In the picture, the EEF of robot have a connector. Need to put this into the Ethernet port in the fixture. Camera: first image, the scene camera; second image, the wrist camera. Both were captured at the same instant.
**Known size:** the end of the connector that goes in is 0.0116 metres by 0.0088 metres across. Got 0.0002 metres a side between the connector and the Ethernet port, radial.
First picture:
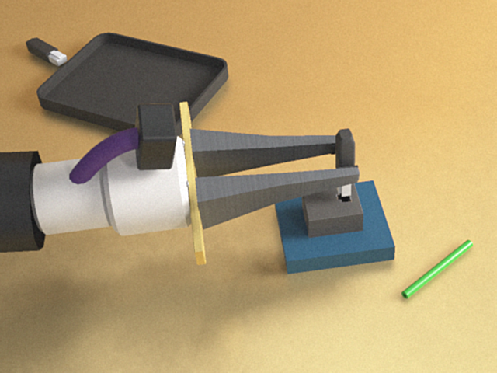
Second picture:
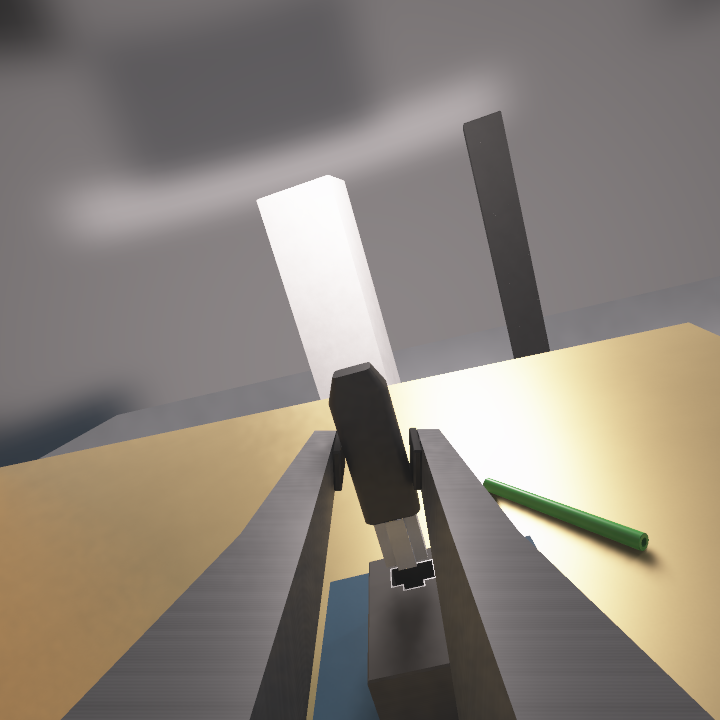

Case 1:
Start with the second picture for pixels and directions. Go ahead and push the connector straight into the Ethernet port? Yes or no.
Yes. It's lined up and straight, so guide it straight in.
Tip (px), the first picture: [345, 190]
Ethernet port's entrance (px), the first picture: [345, 196]
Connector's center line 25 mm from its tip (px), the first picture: [345, 165]
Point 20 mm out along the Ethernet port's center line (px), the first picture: [345, 176]
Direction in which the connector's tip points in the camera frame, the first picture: [0.08, 0.72, 0.69]
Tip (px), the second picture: [406, 555]
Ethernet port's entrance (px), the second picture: [412, 573]
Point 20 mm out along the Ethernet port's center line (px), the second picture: [393, 511]
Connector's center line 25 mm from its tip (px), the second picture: [383, 476]
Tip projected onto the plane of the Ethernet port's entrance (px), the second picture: [412, 573]
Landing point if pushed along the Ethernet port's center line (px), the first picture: [345, 196]

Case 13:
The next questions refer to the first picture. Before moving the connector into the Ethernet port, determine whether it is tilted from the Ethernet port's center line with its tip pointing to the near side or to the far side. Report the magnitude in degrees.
0°
